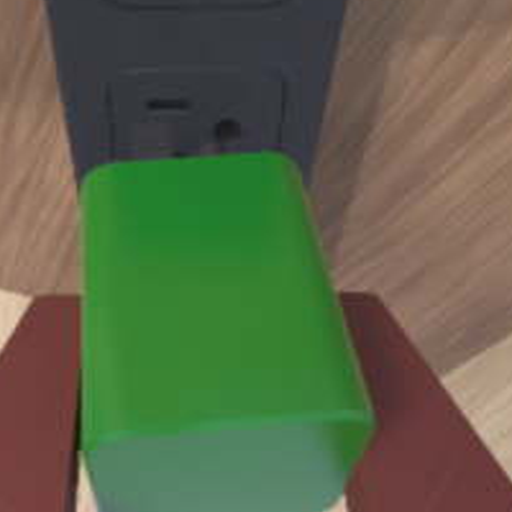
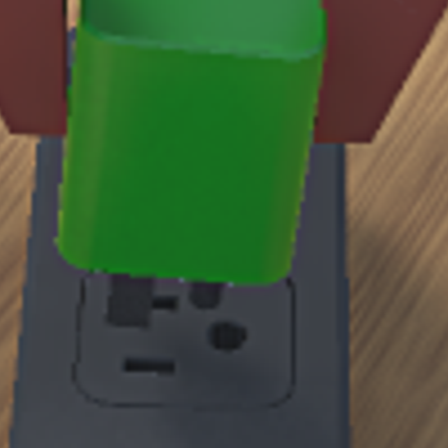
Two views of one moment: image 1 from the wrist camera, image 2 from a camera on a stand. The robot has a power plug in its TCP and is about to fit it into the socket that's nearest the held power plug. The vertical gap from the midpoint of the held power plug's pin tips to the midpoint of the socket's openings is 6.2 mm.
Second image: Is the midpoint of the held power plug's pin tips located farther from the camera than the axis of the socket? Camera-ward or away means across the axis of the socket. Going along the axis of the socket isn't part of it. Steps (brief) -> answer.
The second image: tip at (164, 297), socket at (186, 334)
The first image: tip at (178, 151), socket at (195, 133)
Let g be the gap along the axis, d the offset away from the second image's camera, and s the offset to the right in the second image
s ≈ -3.3 mm
In the second image it looks 5.2 mm out along the axis: 0.7 g + 0.72 d = 5.2
In the first image it looks 3.2 mm out along the axis: 0.67 g - 0.75 d + 0.02 s = 3.2
Solving: g = 6.2 mm, d = 1.2 mm
Answer: Yes
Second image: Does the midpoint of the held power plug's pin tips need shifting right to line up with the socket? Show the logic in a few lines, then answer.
Tip at (164, 297), socket at (186, 334)
Gap along the axis ≈ 6.2 mm
Pushed straight in, it lands at (163, 327)
Its miss has a component of 22.6 px left
Scale that way ≈ 6.86 px/mm
Offset = 22.6 / 6.86 = 3.3 mm
Answer: Yes
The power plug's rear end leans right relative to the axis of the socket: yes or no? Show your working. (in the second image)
Tip at (164, 297)
50 mm back along its center line: (198, 30)
If it were straight, that would be at (166, 34)
The difference has a component of 32.0 px right
At about 7.41 px/mm, that's 32.0 / 7.41 = 4.3 mm
Its rear end leans asin(4.3 / 50) = 5° that way, so its tip points left
Answer: Yes
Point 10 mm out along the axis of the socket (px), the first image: (197, 170)
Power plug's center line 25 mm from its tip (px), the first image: (194, 259)
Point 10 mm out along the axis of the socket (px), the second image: (187, 285)
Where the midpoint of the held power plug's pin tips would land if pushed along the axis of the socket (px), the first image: (178, 128)
